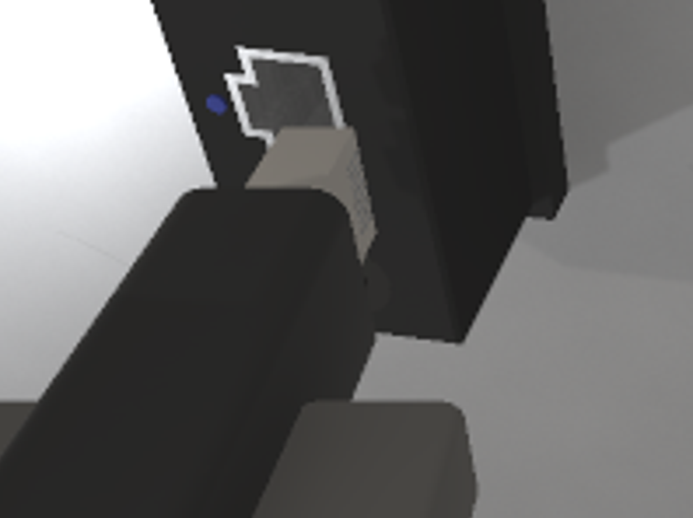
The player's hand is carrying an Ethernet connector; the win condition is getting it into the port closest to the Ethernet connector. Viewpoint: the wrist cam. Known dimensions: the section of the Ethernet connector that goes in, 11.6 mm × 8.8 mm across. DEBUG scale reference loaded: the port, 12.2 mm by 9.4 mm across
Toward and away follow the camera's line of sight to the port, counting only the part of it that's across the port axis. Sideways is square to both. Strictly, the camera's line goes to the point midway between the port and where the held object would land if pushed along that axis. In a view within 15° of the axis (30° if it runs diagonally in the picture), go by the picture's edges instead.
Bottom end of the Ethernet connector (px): (330, 180)
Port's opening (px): (299, 112)
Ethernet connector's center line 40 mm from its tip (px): (170, 479)
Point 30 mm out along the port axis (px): (138, 324)
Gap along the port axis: 8 mm
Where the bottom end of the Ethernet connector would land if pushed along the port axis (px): (364, 131)
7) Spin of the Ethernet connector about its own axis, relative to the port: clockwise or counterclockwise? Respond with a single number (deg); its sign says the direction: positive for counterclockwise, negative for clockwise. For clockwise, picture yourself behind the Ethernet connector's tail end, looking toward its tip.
1.4
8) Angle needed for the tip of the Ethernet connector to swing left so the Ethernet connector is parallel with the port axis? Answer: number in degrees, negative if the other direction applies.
-3.2
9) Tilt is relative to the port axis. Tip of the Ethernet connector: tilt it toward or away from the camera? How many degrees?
Toward, 11.8°
